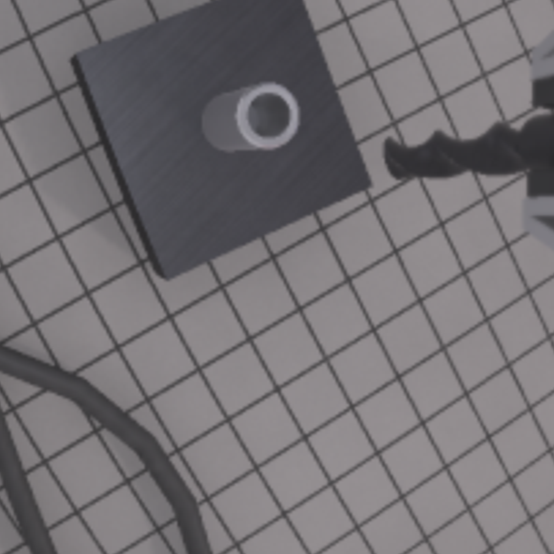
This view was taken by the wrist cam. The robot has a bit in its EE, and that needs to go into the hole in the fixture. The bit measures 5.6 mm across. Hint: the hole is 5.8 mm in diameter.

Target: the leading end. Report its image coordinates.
(393, 158)
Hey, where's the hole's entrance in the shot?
(269, 115)
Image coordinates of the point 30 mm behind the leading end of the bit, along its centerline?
(515, 146)
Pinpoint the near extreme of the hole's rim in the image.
(247, 117)
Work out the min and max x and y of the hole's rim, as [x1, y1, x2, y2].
[247, 92, 290, 138]
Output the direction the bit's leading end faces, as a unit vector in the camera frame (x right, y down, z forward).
[-0.50, 0.02, 0.87]
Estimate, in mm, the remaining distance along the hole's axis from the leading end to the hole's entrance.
10 mm
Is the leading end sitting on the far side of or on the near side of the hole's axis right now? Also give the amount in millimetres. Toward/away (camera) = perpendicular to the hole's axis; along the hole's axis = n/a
far side, 12 mm
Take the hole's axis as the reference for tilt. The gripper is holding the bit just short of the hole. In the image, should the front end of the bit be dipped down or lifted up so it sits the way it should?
up
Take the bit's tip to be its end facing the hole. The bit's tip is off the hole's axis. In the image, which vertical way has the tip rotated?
Down
